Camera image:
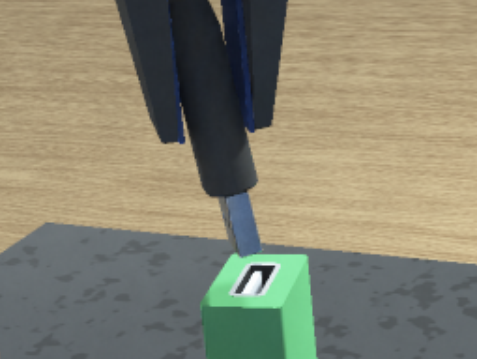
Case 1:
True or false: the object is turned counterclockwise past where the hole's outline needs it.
True
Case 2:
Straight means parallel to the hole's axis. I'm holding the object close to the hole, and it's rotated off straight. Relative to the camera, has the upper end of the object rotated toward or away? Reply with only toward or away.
away
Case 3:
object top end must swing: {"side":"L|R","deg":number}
{"side":"R","deg":7.5}
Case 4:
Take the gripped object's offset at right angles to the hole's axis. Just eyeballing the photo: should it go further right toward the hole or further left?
It should go further right.
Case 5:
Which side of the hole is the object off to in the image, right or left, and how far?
Left, 1.2 mm
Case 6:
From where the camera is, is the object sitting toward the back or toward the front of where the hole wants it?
front
